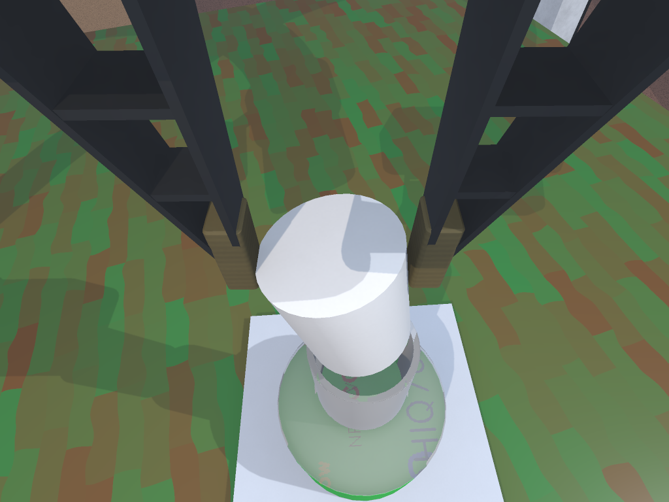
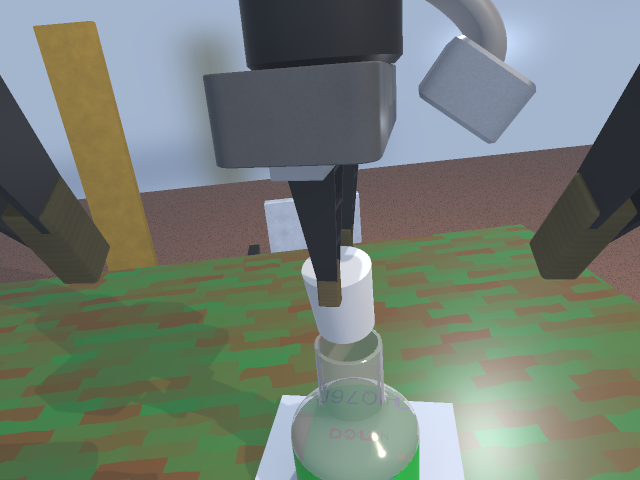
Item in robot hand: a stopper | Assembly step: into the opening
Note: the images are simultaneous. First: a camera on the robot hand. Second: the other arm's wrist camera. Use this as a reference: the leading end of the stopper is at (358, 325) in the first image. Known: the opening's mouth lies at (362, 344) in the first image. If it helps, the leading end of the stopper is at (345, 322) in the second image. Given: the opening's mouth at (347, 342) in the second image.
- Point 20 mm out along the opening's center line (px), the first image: (364, 316)
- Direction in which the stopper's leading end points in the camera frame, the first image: [0.23, 0.61, 0.76]
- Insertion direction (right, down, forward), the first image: [0.05, 0.59, 0.81]
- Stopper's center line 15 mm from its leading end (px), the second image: (342, 301)
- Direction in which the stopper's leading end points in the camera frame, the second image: [0.16, 0.83, 0.54]
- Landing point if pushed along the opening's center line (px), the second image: (347, 343)
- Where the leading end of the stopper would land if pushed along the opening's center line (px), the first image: (357, 344)
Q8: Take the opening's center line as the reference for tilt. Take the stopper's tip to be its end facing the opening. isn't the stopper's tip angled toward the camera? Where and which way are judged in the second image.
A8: no
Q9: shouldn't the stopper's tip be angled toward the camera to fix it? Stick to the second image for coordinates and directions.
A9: yes
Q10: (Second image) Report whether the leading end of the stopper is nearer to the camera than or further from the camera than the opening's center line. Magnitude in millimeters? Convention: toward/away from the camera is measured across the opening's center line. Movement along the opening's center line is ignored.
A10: Nearer, 1.6 mm
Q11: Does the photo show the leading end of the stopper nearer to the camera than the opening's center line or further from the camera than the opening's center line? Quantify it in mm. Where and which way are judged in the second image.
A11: Nearer, 1.6 mm
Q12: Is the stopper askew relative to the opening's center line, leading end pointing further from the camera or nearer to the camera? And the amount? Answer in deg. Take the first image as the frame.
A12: Nearer, 1 degree
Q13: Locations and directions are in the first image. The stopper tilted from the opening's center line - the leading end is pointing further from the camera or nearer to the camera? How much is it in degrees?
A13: Nearer, 1 degree
